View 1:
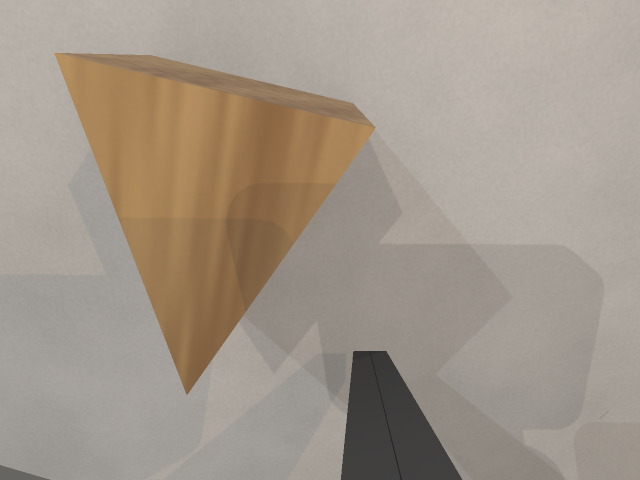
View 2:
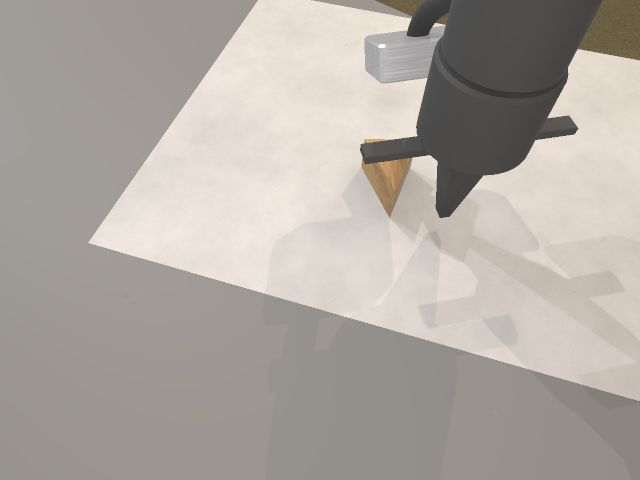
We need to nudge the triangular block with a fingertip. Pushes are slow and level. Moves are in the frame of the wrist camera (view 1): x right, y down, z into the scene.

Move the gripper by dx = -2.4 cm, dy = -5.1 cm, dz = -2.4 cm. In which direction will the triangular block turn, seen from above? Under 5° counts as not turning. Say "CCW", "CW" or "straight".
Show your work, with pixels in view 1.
The push goes from (368, 363) to (247, 108).
In view 1, it goes mostly up.
The center of mass is at (228, 185). Projected to the push's height, it's at (232, 179).
The push's line passes right of the center of mass.
Pushing up, right of the center of mass, turns it counterclockwise.
Answer: CCW
